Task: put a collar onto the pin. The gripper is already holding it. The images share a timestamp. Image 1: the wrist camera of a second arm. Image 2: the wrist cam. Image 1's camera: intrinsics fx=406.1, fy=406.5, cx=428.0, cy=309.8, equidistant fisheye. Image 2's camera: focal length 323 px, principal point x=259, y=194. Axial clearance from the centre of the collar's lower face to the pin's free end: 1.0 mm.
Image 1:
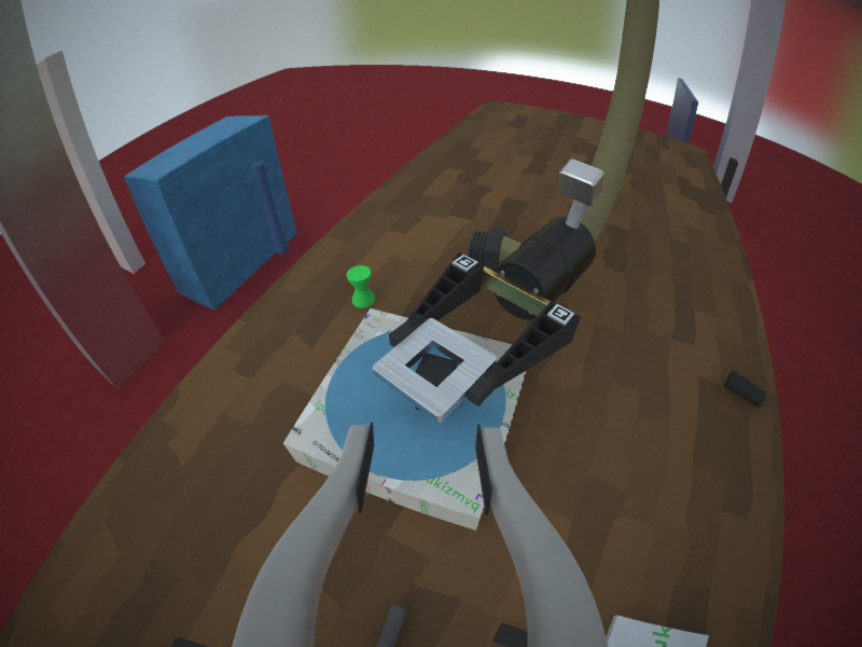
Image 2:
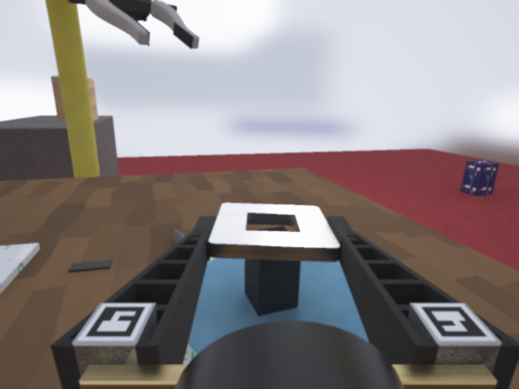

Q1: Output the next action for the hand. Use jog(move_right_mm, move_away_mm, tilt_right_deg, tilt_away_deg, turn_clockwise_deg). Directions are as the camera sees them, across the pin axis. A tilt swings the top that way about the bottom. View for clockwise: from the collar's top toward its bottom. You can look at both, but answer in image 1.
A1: jog(-0.1, 0.7, 1, 0, -21)
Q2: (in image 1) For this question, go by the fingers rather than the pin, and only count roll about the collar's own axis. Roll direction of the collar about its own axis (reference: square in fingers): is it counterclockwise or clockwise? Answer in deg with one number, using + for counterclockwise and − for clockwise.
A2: 0.0
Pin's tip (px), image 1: x=435, y=369
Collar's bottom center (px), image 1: x=435, y=369
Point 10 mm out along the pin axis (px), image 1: x=434, y=361
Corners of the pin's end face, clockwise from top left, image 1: x=425, y=352, x=457, y=361, x=445, y=388, x=412, y=378
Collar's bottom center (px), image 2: x=271, y=234
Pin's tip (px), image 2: x=272, y=236
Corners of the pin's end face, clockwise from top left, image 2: x=244, y=231, x=283, y=226, x=302, y=242, x=259, y=248
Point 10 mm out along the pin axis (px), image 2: x=273, y=220
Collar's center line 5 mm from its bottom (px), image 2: x=271, y=226
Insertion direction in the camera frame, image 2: [-0.02, 0.96, 0.28]
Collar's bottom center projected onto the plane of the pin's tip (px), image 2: x=271, y=236
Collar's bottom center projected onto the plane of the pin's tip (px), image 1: x=435, y=370
